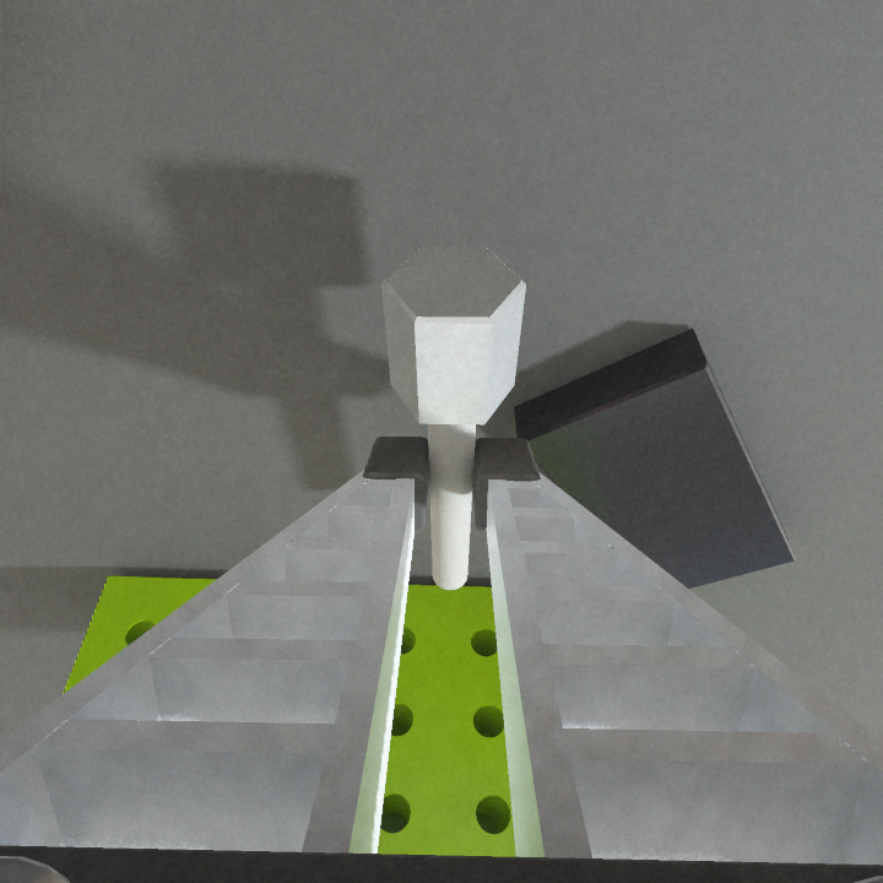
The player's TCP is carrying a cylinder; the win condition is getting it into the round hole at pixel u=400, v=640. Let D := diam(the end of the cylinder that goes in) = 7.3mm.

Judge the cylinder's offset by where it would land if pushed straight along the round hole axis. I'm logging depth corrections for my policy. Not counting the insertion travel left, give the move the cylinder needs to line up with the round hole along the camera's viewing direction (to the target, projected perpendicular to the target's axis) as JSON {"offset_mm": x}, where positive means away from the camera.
{"offset_mm": 2}

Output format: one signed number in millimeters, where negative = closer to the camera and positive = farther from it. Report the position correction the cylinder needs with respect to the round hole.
2

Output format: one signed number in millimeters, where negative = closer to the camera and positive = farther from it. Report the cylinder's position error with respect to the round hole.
-2

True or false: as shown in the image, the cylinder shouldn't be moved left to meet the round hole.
False

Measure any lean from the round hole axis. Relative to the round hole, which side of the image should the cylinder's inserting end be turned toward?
Left

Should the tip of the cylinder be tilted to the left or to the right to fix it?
The tip should be tilted to the left.
